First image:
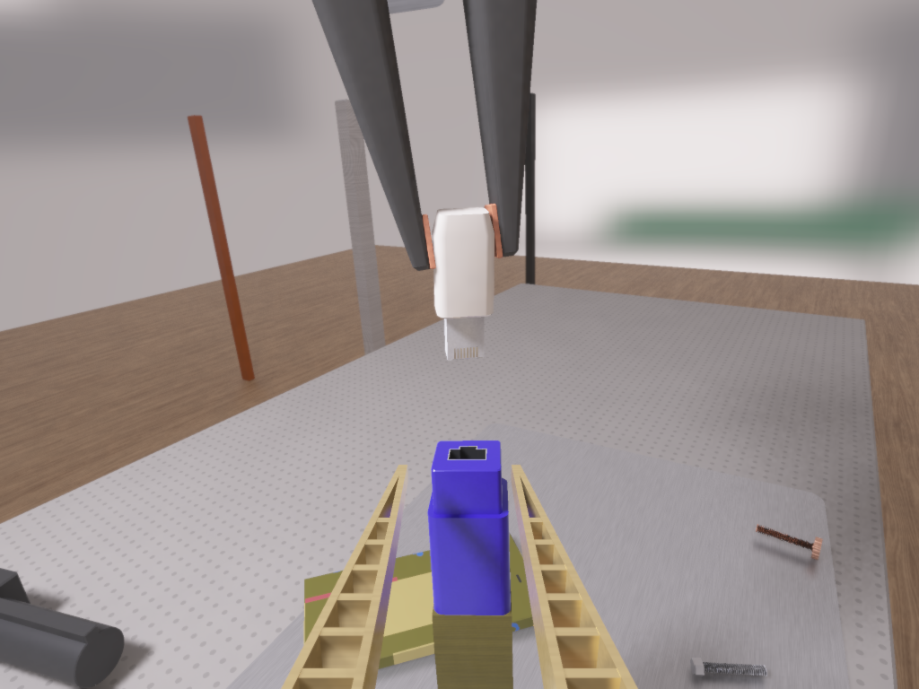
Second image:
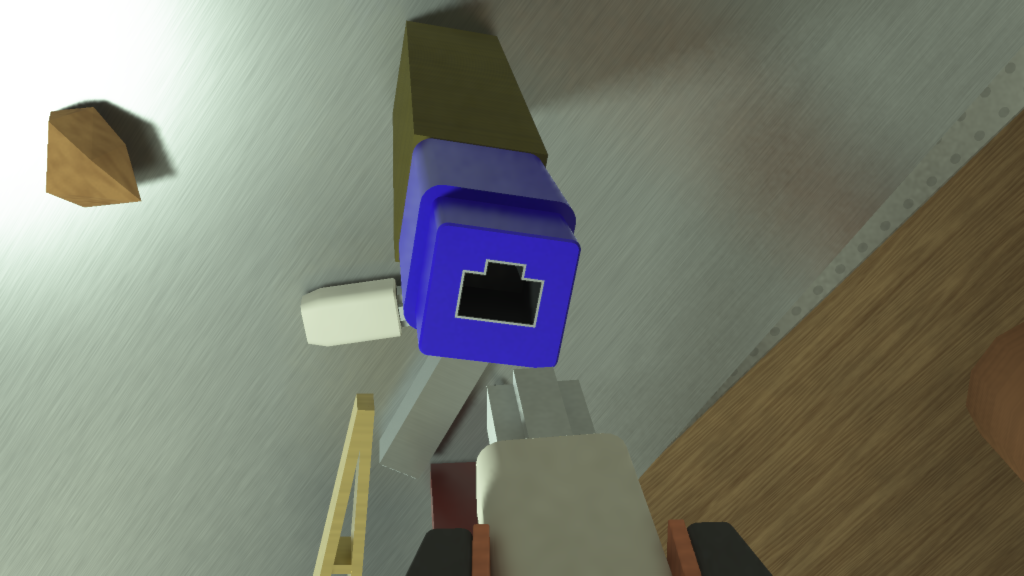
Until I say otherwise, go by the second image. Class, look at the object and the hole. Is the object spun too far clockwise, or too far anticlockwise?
anticlockwise
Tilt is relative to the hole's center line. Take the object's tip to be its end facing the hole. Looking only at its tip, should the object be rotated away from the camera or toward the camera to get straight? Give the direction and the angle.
Away from the camera, 9°
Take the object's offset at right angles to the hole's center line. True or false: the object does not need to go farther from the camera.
True
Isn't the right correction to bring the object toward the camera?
Yes
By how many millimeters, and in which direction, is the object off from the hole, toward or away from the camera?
1.2 mm away from the camera
